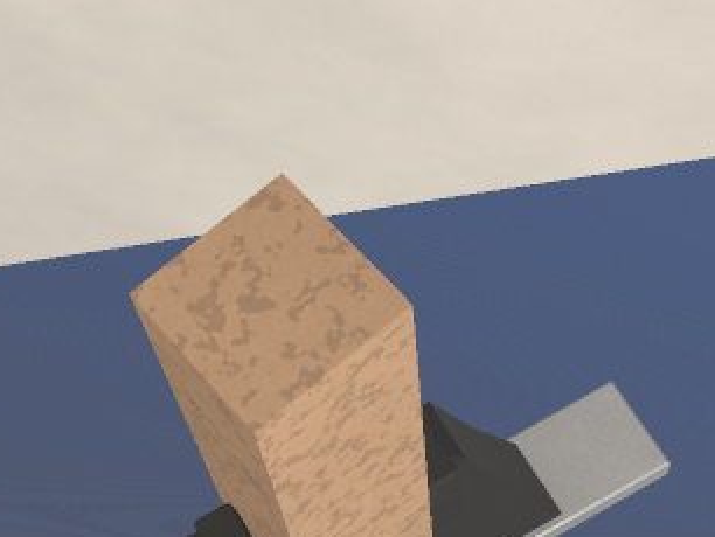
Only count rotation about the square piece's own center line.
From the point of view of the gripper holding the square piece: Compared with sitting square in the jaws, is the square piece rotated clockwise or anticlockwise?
Clockwise

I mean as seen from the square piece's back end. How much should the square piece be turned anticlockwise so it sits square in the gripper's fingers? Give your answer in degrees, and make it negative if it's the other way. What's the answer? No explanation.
10

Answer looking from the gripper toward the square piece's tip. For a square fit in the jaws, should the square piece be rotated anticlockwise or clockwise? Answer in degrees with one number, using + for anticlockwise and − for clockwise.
10

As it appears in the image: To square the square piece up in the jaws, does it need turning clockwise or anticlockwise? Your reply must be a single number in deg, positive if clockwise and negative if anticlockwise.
10
